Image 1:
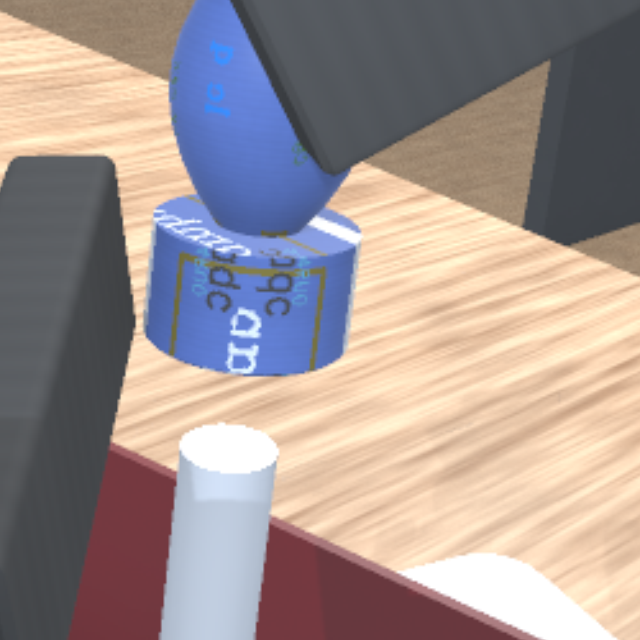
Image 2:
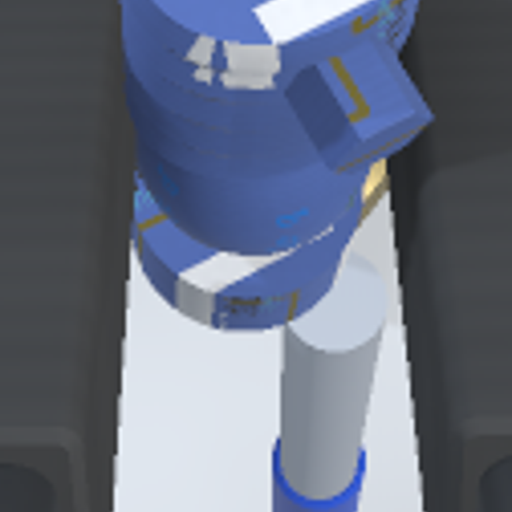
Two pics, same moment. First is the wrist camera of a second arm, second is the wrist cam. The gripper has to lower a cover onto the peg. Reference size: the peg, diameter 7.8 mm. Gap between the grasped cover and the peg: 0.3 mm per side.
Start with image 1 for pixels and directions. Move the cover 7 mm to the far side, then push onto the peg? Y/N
No. Tilt the cover's top 3.3 degrees to the near side, pivoting on its bottom. Then make that move, and guide it straight on.
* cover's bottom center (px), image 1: x=245, y=336
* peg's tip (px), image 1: x=229, y=447
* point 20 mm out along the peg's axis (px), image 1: x=256, y=214
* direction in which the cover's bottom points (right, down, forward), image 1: [-0.13, 0.96, 0.23]
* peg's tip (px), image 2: x=334, y=299
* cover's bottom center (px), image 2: x=242, y=223
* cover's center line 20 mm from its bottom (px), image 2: x=255, y=120
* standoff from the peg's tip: 13 mm
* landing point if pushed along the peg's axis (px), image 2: x=244, y=278
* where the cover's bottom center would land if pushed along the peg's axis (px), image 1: x=227, y=492
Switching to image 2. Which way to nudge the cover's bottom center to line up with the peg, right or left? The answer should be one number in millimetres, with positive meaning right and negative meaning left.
7
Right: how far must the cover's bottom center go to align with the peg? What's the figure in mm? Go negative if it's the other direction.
7
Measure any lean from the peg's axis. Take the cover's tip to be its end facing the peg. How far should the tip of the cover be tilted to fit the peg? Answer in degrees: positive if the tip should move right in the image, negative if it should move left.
+3.3°
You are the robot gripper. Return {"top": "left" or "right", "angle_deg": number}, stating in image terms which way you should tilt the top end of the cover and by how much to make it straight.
{"top": "left", "angle_deg": 3.3}
